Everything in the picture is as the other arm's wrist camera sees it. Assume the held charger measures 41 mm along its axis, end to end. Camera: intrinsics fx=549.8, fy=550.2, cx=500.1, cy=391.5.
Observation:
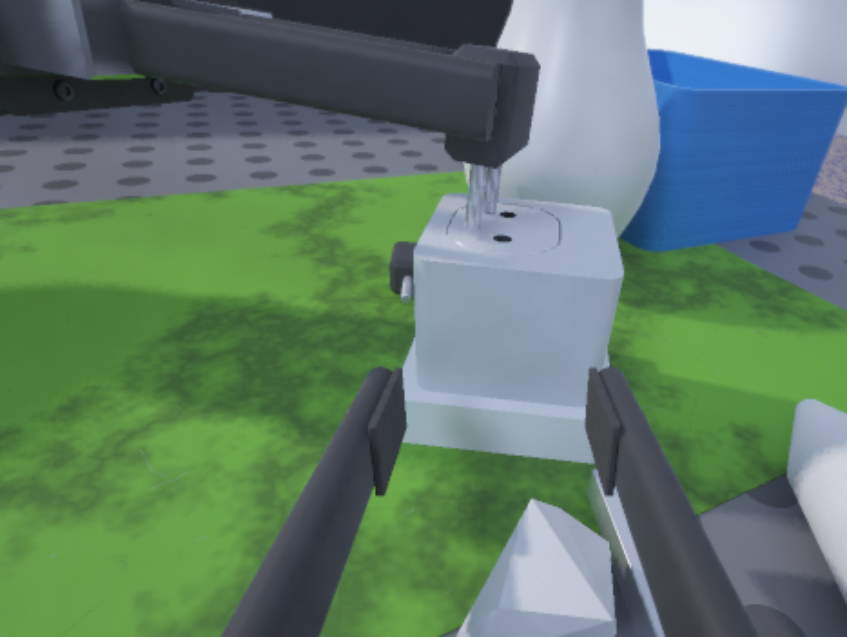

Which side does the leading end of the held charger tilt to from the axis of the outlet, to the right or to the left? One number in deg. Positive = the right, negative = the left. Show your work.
Leading end at (480, 220)
30 mm back along its center line: (495, 101)
If it were straight, that would be at (486, 102)
The difference has a component of 8.2 px to the right
At about 3.98 px/mm, that's 8.2 / 3.98 = 2.1 mm
Its upper end leans asin(2.1 / 30) = 4° that way, so its leading end points to the left
Answer: -4
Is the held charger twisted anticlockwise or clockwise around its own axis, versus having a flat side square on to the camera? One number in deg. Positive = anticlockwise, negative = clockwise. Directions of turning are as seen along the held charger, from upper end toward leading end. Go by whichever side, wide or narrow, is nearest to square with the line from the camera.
-12
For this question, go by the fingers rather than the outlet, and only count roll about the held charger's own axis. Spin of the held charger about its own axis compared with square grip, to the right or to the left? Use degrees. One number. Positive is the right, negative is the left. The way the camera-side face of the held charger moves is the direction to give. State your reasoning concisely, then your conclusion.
Across its leading end, its midline runs from (473, 218) to (487, 221)
Square in the fingers, that would run from (473, 218) to (487, 221)
So it's rolled about 0°
Answer: 0
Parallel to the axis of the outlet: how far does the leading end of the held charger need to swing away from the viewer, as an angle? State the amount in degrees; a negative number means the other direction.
4
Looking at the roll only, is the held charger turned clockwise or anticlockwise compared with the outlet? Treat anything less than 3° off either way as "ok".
Clockwise
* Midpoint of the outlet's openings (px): (505, 226)
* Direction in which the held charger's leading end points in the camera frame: [-0.14, 0.83, 0.54]
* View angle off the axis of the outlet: 70°
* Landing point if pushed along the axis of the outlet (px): (480, 224)
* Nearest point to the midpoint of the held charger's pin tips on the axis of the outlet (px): (505, 222)
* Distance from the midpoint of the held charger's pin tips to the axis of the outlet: 7.1 mm
